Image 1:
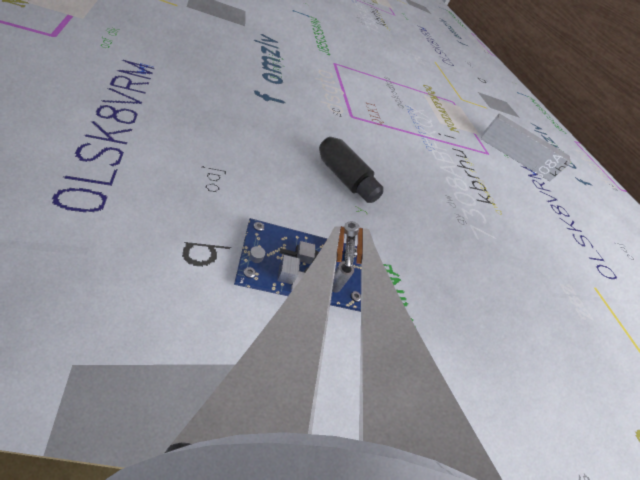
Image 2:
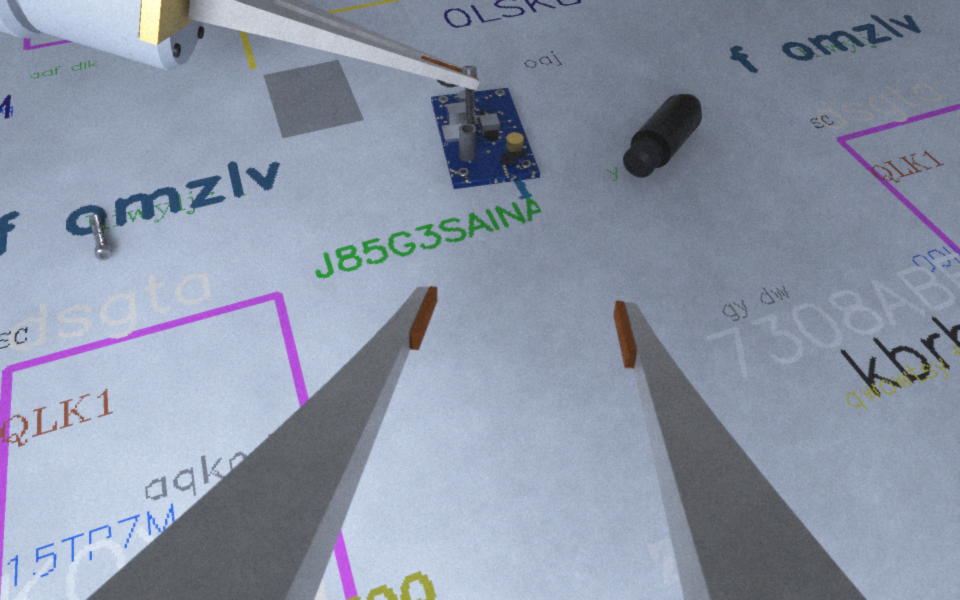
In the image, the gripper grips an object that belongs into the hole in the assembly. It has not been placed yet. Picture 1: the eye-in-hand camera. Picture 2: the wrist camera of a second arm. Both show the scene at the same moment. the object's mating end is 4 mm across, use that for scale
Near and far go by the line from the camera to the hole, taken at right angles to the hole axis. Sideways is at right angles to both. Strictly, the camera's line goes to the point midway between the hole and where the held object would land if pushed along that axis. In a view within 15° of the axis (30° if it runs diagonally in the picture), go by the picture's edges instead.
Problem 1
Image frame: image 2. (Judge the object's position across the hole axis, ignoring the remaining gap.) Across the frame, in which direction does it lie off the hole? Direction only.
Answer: right

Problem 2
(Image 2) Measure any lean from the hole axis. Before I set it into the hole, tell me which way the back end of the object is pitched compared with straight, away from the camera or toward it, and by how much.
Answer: Away from the camera by 21°

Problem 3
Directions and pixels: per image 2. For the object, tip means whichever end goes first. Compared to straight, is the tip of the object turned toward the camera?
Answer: Yes

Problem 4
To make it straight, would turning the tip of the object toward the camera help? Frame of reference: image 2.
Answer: No
